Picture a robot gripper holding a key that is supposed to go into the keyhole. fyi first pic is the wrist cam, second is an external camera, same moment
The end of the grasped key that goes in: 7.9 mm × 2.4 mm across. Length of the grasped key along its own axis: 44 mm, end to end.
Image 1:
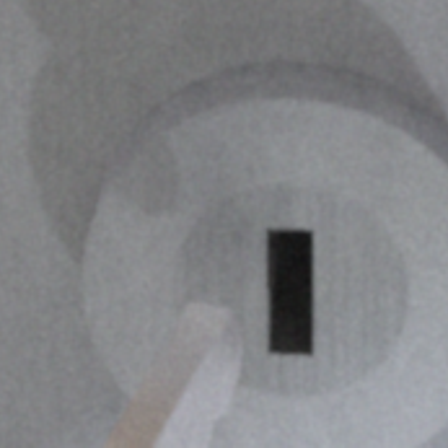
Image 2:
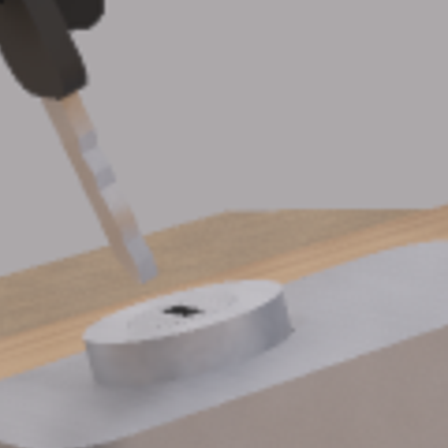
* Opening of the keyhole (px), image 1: (290, 292)
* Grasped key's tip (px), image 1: (223, 342)
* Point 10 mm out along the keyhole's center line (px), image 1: (283, 380)
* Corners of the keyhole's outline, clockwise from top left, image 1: (266, 228), (313, 229), (313, 355), (267, 353)
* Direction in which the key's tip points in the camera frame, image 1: [0.35, -0.26, 0.90]
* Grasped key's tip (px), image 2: (147, 278)
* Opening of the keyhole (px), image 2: (182, 311)
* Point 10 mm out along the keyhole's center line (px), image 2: (162, 232)
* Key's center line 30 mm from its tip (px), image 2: (42, 58)
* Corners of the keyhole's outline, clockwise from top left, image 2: (158, 311), (178, 305), (206, 310), (186, 317)
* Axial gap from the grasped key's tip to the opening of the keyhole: 5.3 mm
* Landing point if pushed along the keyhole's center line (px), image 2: (157, 320)
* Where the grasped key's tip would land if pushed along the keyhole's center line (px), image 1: (228, 297)

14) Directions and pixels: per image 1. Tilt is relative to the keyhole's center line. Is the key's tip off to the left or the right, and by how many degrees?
The right, 12°

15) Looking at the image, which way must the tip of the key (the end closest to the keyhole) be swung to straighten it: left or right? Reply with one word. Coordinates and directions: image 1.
left

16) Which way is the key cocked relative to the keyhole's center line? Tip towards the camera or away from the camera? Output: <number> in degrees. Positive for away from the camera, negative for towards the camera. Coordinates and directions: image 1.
-1

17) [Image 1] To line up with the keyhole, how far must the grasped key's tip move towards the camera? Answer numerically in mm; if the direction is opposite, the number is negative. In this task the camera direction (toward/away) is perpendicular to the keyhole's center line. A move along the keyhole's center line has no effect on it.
0.9

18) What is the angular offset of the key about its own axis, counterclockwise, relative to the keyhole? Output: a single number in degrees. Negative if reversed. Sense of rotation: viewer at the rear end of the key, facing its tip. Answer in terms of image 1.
-3
